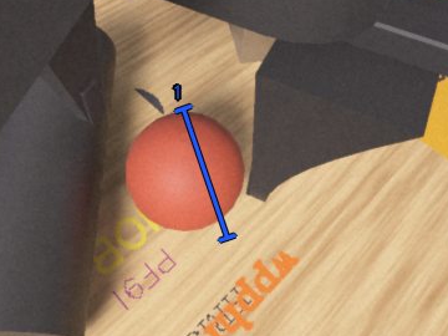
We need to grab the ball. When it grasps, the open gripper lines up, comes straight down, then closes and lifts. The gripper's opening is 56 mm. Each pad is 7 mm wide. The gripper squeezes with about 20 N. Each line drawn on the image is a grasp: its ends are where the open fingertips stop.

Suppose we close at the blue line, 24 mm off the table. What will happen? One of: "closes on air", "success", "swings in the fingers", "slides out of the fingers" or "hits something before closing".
success
